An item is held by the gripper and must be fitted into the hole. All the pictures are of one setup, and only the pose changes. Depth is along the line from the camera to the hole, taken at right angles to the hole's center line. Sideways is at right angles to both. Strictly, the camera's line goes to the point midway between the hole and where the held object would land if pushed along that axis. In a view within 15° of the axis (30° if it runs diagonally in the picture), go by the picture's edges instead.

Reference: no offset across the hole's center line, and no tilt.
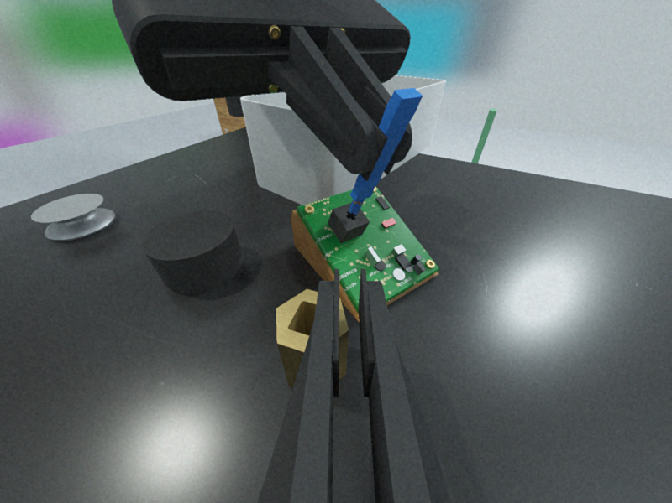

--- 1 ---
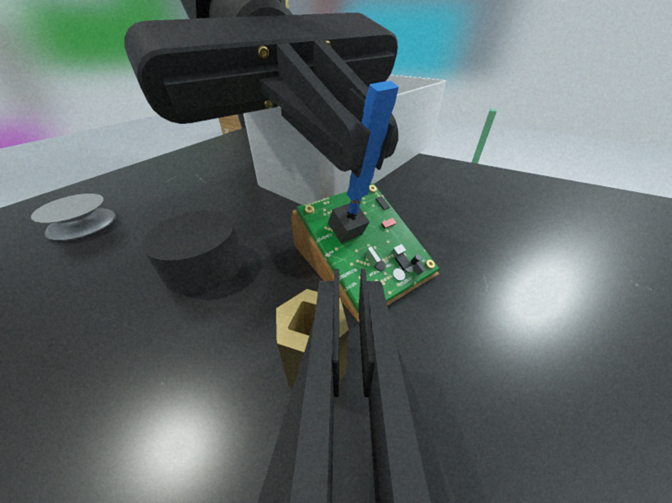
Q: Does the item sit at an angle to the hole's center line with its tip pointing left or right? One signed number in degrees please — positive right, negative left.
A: 8
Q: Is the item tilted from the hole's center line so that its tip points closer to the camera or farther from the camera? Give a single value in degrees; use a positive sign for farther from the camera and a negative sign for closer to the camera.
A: -1
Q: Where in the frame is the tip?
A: (353, 210)

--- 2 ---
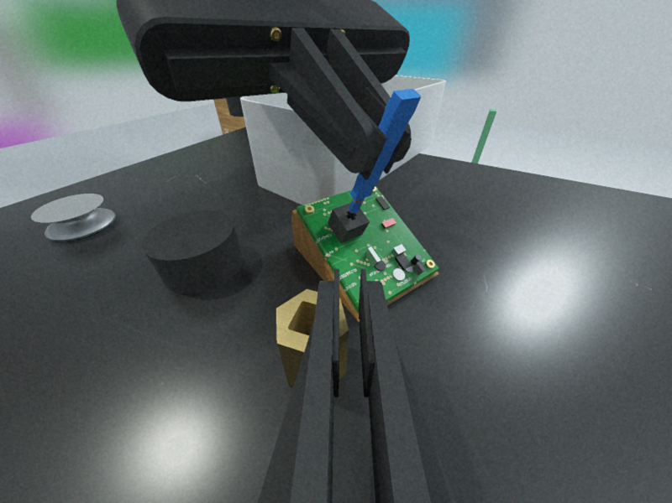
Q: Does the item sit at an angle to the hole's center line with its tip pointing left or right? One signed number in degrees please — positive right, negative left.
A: 0
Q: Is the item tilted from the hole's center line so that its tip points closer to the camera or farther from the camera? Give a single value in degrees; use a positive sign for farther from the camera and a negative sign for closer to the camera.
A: 0
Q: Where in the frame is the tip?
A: (353, 209)

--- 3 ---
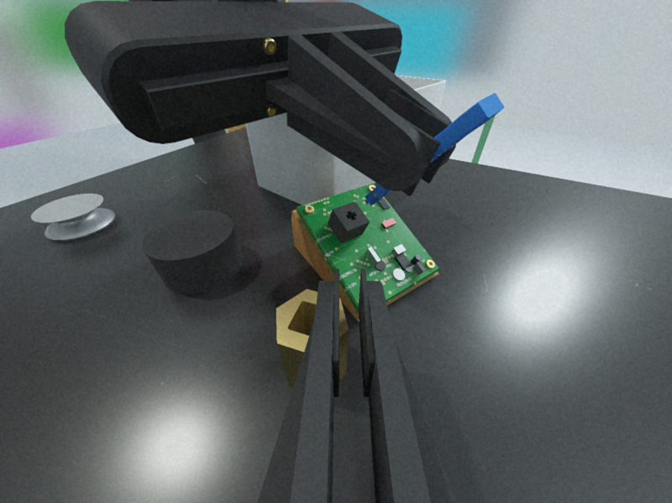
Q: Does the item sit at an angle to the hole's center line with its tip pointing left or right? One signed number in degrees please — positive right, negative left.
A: -15
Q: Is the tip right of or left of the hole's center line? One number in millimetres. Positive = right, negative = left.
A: 4.9
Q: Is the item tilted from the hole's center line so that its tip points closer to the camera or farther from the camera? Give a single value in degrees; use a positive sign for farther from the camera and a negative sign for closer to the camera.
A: 10
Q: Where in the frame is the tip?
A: (369, 200)

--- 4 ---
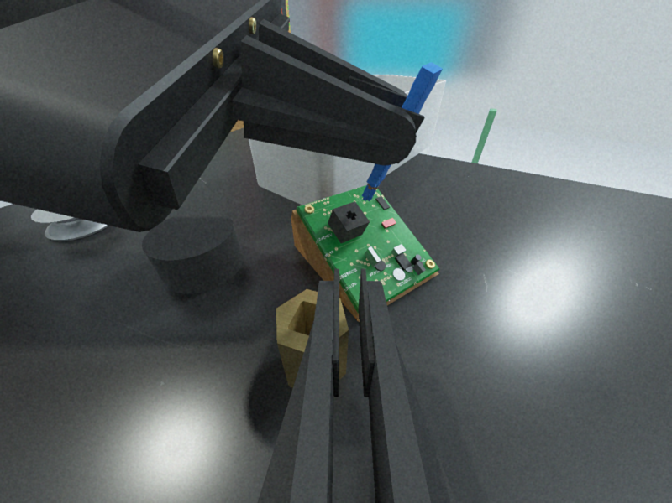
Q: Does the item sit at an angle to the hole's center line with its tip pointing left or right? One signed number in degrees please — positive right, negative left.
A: 0
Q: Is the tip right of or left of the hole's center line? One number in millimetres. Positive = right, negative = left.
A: 3.2
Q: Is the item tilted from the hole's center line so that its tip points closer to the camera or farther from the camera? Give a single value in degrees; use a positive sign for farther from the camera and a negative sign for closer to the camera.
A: -5
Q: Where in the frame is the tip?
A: (366, 198)

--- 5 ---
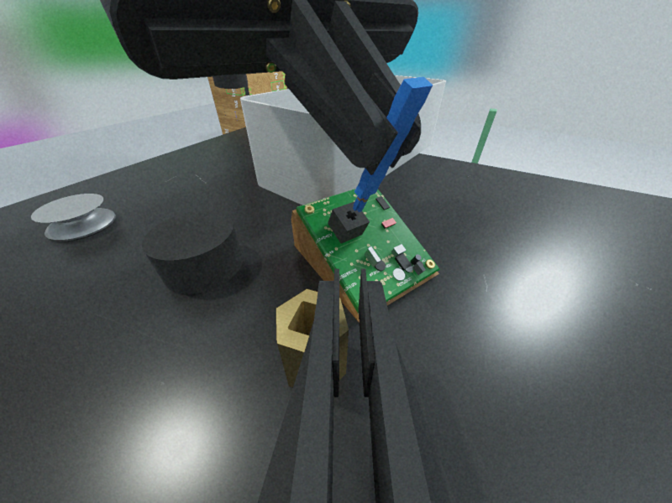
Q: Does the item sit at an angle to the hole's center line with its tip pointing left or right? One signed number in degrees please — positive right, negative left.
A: 0
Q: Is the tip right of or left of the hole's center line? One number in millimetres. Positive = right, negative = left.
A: 1.3
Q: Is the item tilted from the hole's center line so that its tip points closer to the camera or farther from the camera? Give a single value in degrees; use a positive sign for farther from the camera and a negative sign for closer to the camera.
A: 0
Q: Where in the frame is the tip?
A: (357, 208)

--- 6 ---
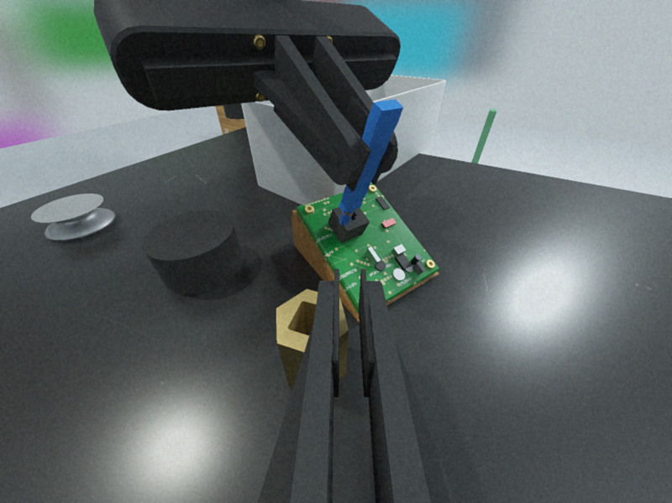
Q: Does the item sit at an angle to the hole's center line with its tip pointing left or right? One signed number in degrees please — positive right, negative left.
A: 2
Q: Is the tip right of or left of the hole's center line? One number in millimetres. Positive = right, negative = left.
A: -2.2
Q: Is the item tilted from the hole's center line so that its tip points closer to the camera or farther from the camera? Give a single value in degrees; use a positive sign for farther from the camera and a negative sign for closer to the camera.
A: -1
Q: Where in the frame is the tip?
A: (343, 221)
